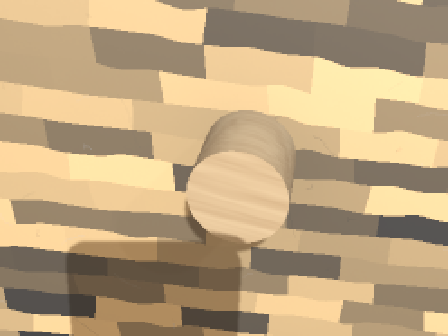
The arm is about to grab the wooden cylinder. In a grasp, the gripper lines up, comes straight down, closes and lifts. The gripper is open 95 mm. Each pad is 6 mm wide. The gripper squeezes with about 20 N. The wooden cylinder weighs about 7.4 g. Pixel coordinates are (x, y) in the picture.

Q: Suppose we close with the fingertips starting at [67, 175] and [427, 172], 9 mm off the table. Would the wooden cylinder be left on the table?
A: No.
